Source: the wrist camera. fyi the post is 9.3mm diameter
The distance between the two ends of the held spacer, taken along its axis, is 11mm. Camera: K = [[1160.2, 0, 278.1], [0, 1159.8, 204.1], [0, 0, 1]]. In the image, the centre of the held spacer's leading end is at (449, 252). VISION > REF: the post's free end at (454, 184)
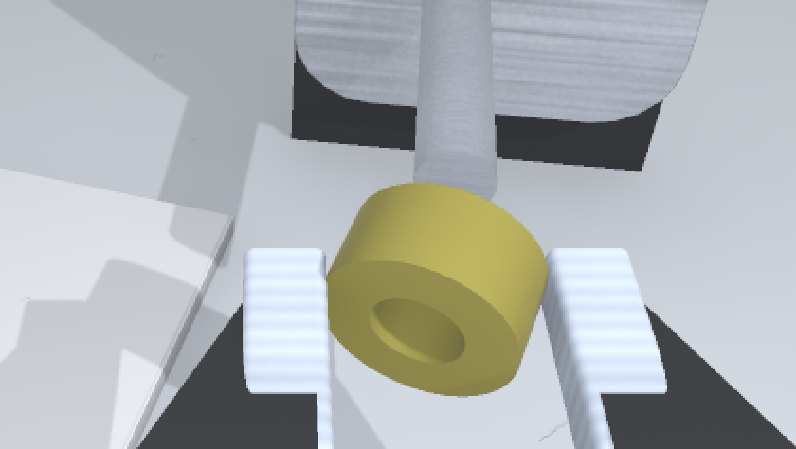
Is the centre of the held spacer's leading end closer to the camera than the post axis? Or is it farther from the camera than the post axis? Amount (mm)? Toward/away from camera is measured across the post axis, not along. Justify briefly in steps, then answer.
Leading end at (449, 252), post at (454, 184)
Gap along the axis ≈ 9.6 mm
Pushed straight on, it lands at (450, 194)
Its miss has a component of 10.1 px farther from the camera
Scale that way ≈ 6.77 px/mm
Offset = 10.1 / 6.77 = 1.5 mm
Answer: farther, 1.5 mm
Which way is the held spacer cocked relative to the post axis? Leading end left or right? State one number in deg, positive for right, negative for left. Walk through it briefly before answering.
Leading end at (449, 252)
10 mm back along its center line: (419, 324)
If it were straight, that would be at (449, 321)
The difference has a component of 29.5 px left
At about 9.97 px/mm, that's 29.5 / 9.97 = 3.0 mm
Its rear end leans asin(3.0 / 10) = 17° that way, so its leading end points right
Answer: +17
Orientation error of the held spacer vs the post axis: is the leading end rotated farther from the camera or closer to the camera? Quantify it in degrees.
closer, 7°
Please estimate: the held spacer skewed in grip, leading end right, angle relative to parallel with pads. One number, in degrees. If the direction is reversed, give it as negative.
+23
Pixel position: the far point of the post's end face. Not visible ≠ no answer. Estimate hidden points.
(454, 214)
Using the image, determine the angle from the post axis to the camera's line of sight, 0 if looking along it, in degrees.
40°
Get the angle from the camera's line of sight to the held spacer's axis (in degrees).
53°
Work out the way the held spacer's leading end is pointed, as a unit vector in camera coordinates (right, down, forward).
[0.39, -0.71, 0.59]
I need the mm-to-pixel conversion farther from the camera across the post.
6.8
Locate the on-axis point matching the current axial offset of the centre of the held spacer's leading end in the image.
(454, 242)
